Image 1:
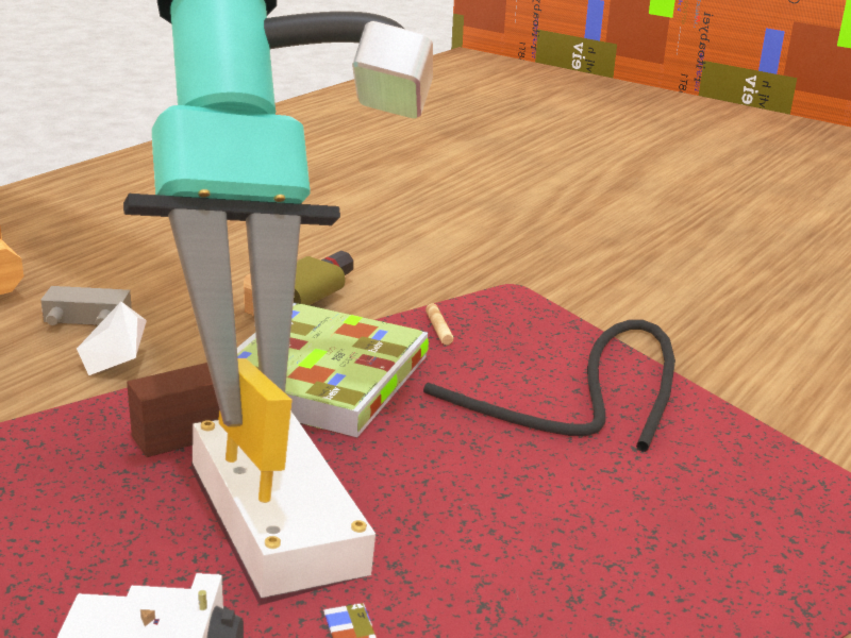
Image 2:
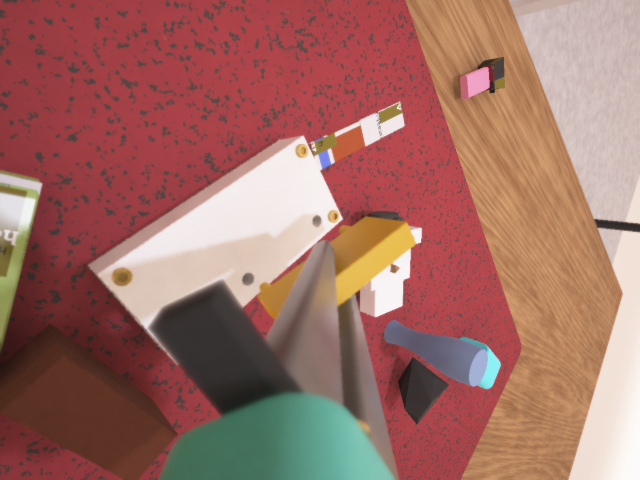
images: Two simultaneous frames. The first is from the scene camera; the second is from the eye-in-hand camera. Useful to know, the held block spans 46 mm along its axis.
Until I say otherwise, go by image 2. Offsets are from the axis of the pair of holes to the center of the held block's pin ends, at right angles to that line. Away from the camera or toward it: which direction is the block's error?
Away from the camera.
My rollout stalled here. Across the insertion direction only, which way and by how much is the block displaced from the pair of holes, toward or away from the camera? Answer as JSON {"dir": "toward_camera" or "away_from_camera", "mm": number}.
{"dir": "away_from_camera", "mm": 4.6}
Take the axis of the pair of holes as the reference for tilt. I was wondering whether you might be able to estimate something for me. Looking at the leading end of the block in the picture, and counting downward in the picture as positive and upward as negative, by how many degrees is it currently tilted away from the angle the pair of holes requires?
-4.0°
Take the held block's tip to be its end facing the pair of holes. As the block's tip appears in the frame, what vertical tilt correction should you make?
Tip tilted down
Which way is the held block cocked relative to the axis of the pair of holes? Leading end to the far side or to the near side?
Far side
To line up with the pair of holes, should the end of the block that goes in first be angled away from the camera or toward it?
toward
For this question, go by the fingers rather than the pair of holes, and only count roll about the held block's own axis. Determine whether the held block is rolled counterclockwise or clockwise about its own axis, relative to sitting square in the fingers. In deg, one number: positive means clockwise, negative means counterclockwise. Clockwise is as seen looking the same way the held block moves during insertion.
0.0
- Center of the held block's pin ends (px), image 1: (246, 480)
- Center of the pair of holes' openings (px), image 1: (255, 498)
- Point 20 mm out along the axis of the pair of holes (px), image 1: (257, 459)
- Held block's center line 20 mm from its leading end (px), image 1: (251, 435)
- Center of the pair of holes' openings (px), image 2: (285, 248)
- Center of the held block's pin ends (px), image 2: (305, 257)
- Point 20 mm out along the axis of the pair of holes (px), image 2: (309, 253)
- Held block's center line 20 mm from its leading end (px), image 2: (324, 265)
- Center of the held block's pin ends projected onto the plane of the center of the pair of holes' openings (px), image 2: (291, 254)
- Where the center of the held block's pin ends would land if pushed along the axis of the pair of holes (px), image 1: (245, 502)
